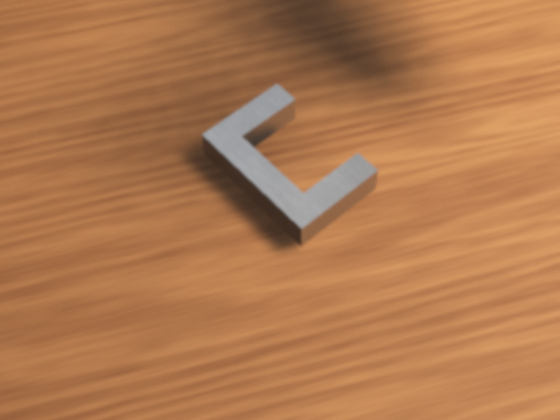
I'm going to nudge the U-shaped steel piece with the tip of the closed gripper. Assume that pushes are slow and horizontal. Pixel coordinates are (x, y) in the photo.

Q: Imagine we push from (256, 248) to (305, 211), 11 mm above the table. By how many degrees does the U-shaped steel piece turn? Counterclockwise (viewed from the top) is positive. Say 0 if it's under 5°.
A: 27
